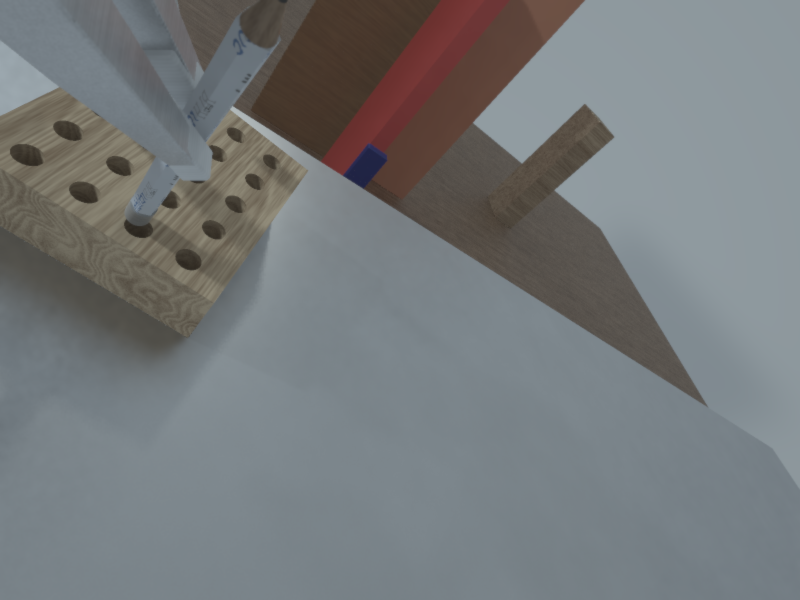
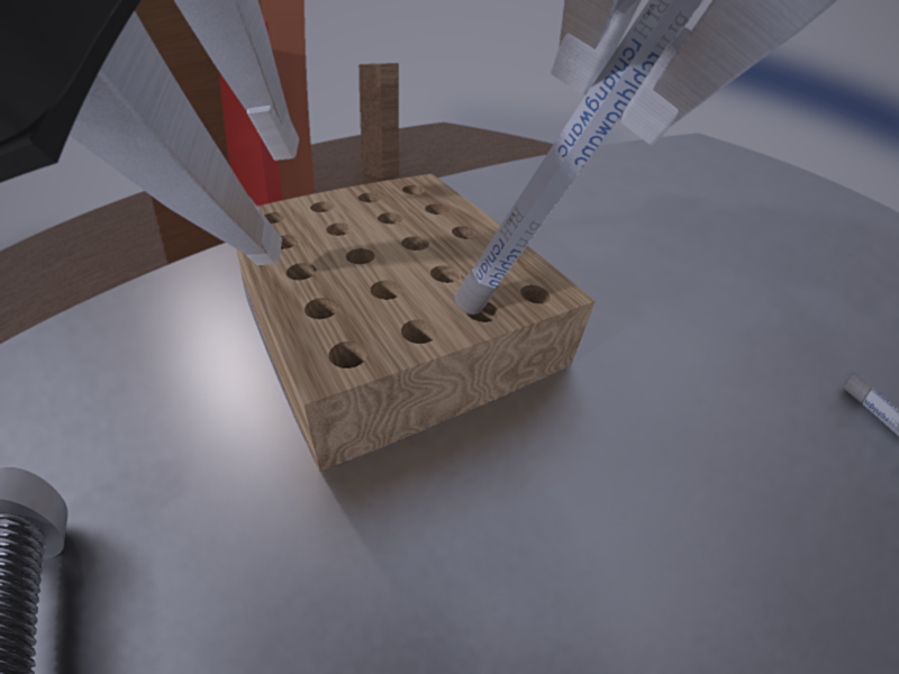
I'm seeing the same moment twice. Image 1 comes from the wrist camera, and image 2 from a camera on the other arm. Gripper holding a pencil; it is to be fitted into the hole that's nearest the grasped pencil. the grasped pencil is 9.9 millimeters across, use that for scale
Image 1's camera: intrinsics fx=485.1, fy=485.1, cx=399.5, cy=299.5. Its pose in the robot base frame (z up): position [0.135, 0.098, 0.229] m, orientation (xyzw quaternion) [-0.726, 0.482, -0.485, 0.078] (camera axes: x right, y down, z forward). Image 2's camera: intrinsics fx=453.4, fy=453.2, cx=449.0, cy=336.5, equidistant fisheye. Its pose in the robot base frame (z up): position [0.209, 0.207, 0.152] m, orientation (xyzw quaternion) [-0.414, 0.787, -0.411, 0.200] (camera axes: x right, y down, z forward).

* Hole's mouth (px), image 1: [138, 227]
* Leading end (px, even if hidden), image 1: [137, 215]
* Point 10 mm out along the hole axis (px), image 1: [145, 212]
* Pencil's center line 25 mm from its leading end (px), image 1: [151, 194]
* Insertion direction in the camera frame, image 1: [-0.61, 0.50, 0.62]
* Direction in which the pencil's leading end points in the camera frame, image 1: [-0.62, 0.17, 0.77]
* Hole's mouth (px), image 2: [482, 311]
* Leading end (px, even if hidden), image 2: [467, 303]
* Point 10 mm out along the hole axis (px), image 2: [486, 285]
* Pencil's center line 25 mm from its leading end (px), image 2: [503, 251]
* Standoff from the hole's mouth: 0.2 cm
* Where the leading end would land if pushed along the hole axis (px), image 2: [467, 307]
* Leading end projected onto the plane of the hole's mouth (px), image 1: [136, 217]

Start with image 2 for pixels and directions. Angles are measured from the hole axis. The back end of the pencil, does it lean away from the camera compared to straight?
No

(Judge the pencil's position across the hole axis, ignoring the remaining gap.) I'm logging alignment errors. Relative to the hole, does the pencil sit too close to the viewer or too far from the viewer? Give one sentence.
It sits too far from the viewer.

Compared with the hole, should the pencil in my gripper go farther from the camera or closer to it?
It should go closer to the camera.

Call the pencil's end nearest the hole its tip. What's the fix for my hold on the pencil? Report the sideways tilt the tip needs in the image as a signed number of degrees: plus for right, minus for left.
18°

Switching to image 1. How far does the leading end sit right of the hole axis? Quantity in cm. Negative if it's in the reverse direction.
-0.2

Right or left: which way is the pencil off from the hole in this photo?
It's off to the left.
